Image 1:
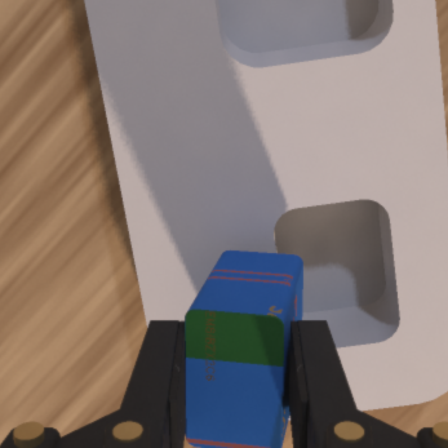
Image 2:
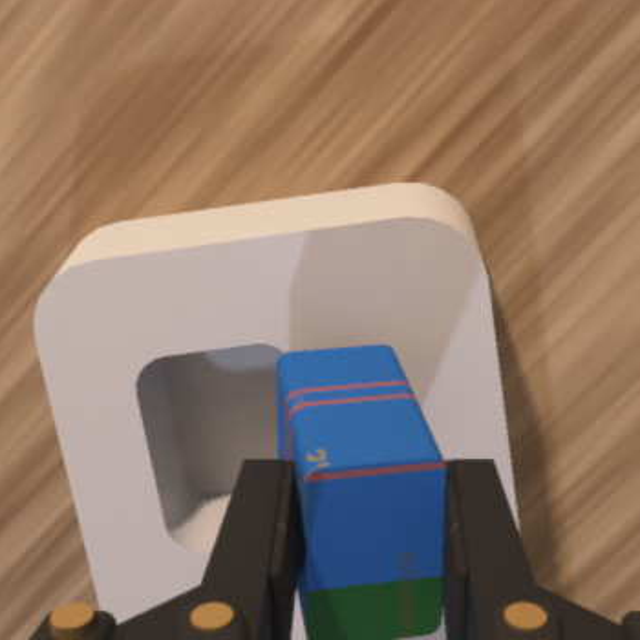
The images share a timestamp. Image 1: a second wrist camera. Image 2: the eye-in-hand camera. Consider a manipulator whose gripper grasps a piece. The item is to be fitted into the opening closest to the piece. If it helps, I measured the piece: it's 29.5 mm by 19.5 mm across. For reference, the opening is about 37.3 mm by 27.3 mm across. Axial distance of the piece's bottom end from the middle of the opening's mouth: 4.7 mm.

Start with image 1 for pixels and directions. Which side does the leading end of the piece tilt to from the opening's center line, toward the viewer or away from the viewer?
Away

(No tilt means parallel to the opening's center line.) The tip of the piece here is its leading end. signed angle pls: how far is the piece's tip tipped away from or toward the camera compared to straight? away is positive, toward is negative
+5°

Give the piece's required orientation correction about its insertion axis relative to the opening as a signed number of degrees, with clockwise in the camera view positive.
-8°

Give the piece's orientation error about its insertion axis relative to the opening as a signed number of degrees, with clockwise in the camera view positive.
8°

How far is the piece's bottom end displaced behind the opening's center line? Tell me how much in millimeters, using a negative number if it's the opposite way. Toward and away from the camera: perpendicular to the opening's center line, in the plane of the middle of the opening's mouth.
4

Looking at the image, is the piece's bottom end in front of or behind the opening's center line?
Behind

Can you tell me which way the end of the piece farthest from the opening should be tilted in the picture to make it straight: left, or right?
Right

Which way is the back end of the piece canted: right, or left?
It's canted left.
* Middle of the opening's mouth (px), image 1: (337, 277)
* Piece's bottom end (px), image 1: (261, 311)
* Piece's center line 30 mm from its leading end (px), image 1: (237, 373)
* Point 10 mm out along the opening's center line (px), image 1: (342, 296)
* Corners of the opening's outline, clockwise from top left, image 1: (270, 211), (387, 195), (402, 339), (290, 354)
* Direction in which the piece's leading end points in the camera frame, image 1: [0.18, -0.20, 0.96]
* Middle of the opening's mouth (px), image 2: (229, 450)
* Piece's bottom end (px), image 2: (336, 428)
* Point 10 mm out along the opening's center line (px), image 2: (222, 480)
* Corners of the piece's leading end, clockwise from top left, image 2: (275, 352), (395, 342), (393, 498), (279, 510)
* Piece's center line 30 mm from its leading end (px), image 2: (370, 536)
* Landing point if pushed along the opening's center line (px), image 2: (336, 415)
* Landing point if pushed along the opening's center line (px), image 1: (260, 302)

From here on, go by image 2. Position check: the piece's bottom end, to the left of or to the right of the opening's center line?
Right

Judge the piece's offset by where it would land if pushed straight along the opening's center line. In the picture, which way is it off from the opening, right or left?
right
